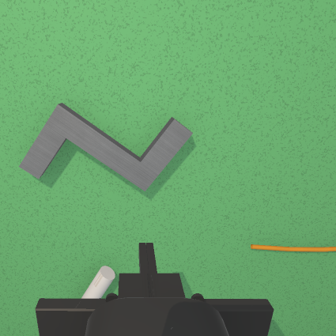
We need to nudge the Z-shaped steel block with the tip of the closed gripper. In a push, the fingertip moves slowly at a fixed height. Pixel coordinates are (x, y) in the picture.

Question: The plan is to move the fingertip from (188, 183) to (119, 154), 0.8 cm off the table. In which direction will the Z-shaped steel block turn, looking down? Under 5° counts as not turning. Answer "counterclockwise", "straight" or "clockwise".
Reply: straight
